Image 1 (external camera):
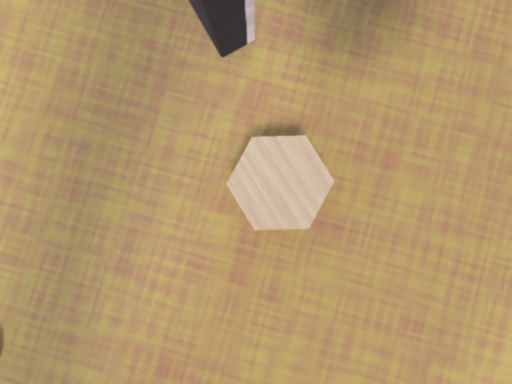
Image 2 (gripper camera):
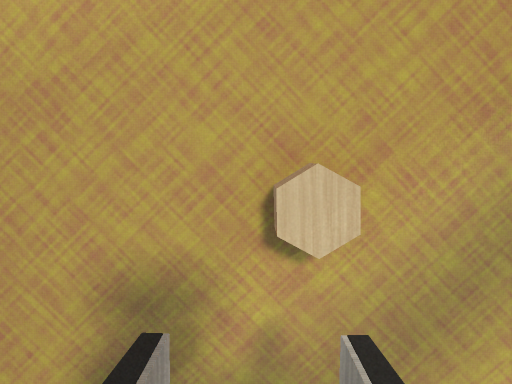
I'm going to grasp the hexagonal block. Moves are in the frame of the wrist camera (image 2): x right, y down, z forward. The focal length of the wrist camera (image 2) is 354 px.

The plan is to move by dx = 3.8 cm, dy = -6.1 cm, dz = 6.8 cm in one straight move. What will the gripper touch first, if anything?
Nothing

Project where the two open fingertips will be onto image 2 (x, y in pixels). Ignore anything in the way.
[267, 192] and [379, 193]

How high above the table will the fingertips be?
4.1 cm
